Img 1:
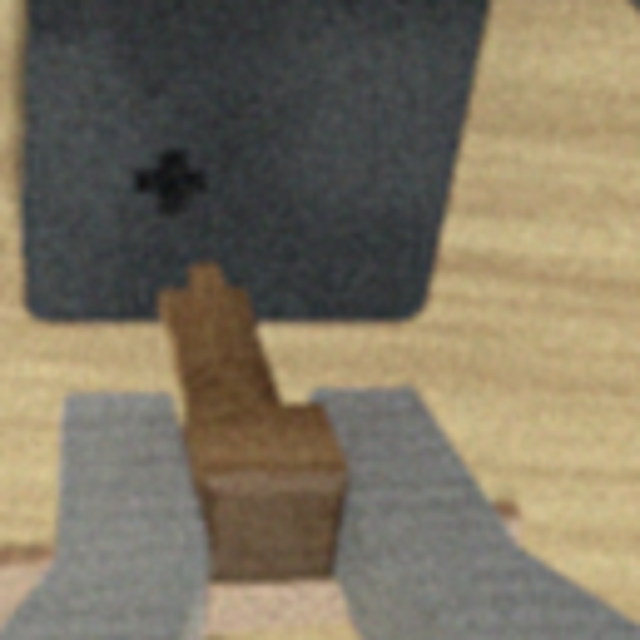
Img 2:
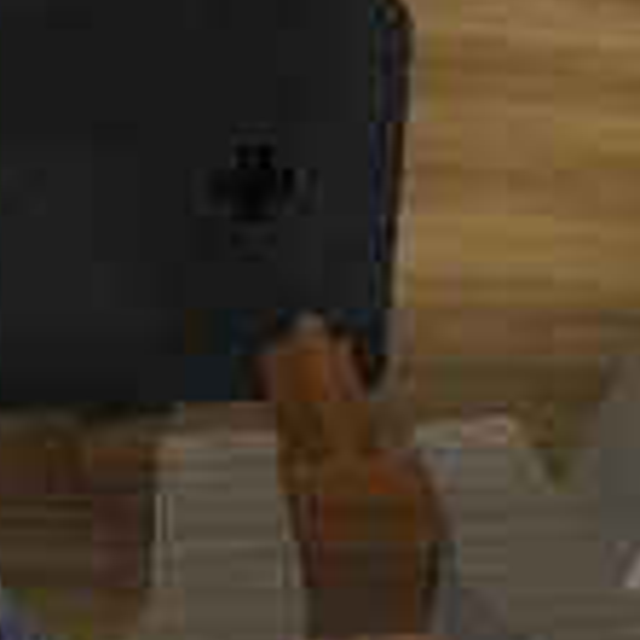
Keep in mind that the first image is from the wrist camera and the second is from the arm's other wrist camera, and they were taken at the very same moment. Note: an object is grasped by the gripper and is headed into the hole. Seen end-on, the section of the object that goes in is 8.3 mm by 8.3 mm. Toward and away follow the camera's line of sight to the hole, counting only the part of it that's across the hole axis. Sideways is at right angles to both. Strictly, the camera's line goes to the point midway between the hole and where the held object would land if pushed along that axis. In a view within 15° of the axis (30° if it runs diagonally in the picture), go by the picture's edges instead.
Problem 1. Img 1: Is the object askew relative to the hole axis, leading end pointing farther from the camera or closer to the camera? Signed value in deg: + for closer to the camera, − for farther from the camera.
-3
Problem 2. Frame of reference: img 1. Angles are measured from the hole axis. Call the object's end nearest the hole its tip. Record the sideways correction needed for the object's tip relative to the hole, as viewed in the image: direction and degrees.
Right, 2°
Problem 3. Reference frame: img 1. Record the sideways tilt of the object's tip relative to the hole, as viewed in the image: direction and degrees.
Left, 2°
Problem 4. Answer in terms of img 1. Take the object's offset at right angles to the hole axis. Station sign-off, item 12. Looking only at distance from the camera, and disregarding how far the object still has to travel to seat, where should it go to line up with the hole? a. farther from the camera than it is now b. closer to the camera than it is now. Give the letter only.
a
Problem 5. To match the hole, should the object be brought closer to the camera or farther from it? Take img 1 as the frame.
Farther
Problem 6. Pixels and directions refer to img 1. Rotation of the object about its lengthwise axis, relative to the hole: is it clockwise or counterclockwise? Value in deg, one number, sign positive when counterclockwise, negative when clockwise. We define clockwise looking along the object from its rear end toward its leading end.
+1
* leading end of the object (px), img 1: (202, 299)
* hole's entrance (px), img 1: (172, 181)
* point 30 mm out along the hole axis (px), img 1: (206, 337)
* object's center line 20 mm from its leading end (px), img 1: (238, 425)
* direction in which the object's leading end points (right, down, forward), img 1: [-0.03, -0.48, 0.88]
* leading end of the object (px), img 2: (304, 351)
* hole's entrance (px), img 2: (253, 184)
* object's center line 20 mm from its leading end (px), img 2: (339, 481)
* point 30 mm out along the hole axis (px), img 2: (300, 316)
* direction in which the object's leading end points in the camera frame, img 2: [-0.03, -0.48, 0.88]
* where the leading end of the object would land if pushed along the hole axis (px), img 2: (258, 218)
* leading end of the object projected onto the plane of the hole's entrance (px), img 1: (169, 150)
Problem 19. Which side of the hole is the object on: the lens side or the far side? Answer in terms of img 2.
the far side
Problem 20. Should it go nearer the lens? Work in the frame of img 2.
Yes
